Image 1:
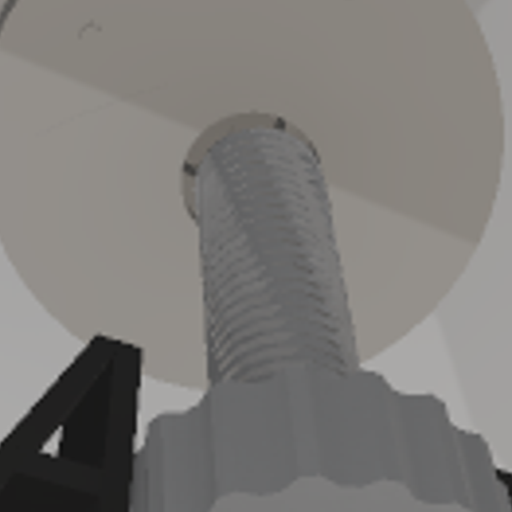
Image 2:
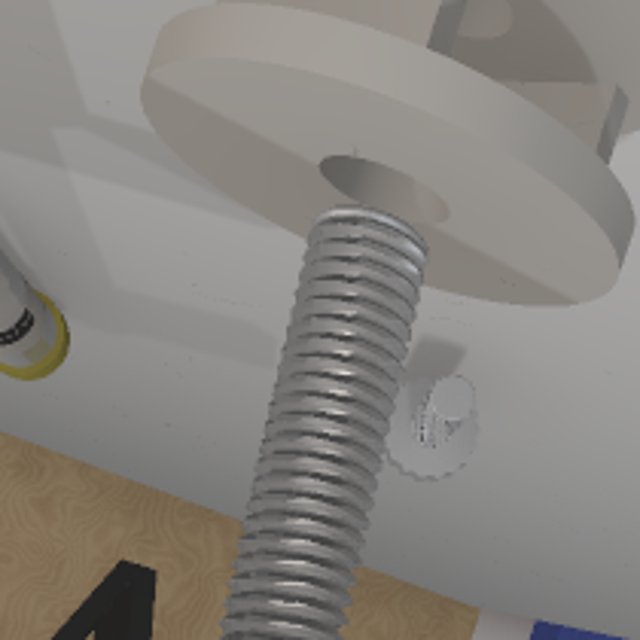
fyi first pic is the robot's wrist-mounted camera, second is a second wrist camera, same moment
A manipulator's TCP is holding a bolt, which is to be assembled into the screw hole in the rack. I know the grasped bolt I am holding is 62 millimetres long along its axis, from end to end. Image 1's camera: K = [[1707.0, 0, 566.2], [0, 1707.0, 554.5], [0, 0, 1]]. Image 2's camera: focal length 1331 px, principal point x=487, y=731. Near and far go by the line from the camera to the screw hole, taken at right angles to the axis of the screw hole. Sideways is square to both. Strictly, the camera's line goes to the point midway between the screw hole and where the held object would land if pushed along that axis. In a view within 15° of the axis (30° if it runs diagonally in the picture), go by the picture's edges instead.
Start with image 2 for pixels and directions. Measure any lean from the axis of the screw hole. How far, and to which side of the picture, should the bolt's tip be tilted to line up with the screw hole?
5° to the right
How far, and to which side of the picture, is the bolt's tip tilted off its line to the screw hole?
5° to the left
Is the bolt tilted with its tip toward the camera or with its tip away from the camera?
It's tilted 11° with its tip away from the camera.
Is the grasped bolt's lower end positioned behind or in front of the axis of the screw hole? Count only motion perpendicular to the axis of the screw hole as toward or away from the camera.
behind
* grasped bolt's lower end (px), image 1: x=260, y=184
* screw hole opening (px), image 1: x=252, y=182
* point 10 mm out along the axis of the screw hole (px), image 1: x=271, y=218
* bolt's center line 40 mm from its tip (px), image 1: x=294, y=447
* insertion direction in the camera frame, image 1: [-0.31, -0.50, 0.81]
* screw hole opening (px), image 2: x=384, y=190
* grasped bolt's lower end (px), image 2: x=371, y=236
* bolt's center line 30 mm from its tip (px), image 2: x=305, y=529
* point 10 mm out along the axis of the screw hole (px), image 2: x=352, y=290
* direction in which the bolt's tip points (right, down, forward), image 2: [0.20, -0.97, 0.14]
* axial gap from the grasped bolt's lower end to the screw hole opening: 4.2 mm
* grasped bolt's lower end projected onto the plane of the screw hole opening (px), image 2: x=384, y=195
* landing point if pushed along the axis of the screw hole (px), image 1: x=252, y=169
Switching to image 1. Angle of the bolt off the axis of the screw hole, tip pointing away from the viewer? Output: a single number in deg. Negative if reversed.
-6
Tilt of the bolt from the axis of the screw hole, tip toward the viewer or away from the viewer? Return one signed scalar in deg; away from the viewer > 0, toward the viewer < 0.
-6
